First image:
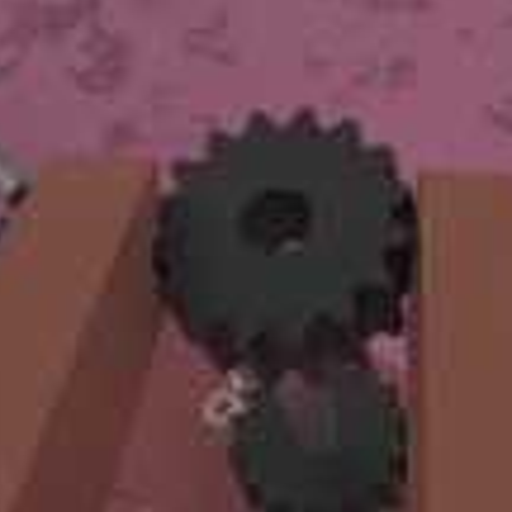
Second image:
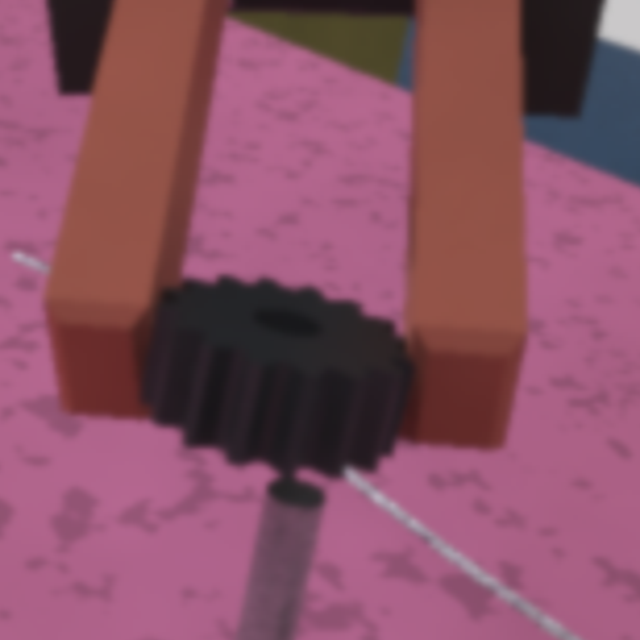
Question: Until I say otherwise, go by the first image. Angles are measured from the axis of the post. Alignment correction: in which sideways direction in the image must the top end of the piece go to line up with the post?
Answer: Right
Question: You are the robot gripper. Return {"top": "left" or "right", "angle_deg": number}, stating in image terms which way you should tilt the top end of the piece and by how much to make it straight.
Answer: {"top": "right", "angle_deg": 3}
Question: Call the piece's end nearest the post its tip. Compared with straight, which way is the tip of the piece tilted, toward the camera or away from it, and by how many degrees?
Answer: Away from the camera, 2°
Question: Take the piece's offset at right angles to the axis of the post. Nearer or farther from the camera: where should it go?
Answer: farther
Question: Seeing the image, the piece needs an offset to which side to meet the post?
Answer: The left
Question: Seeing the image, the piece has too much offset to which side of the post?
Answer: The right
